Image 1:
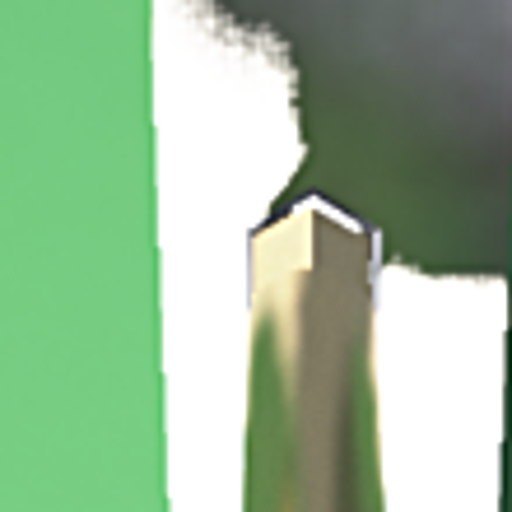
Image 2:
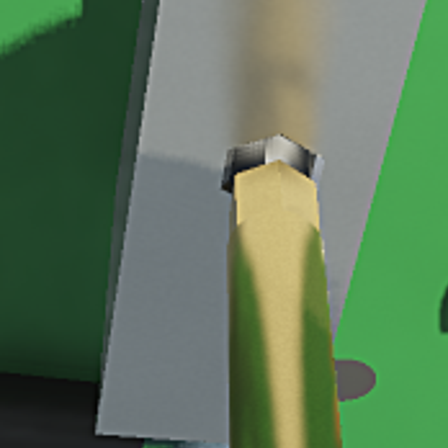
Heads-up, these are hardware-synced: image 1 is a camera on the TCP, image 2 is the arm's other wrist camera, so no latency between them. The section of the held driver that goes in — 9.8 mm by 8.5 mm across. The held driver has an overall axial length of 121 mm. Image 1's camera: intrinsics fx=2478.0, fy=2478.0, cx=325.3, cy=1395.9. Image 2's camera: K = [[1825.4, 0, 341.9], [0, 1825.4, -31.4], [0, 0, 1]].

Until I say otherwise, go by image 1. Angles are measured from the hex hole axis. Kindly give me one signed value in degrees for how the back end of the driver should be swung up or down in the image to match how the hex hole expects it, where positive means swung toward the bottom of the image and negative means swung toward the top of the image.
-13°

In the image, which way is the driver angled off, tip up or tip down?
Tip up

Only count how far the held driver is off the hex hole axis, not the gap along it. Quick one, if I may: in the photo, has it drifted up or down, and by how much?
Up, 1.0 mm

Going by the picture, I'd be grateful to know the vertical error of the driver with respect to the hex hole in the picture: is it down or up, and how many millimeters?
Up, 1.0 mm
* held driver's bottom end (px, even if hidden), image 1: [311, 266]
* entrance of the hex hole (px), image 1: [313, 273]
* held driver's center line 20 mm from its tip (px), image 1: [313, 407]
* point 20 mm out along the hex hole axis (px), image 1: [311, 345]
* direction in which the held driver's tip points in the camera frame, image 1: [-0.01, -0.77, 0.63]
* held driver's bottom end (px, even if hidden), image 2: [272, 195]
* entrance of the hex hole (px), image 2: [272, 173]
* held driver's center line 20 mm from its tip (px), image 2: [278, 311]
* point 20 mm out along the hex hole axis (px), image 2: [273, 322]
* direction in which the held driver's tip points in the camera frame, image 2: [-0.06, -0.45, 0.89]
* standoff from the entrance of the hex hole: 2.2 mm
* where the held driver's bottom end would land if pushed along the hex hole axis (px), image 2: [272, 180]
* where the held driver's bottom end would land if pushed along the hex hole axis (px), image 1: [311, 259]
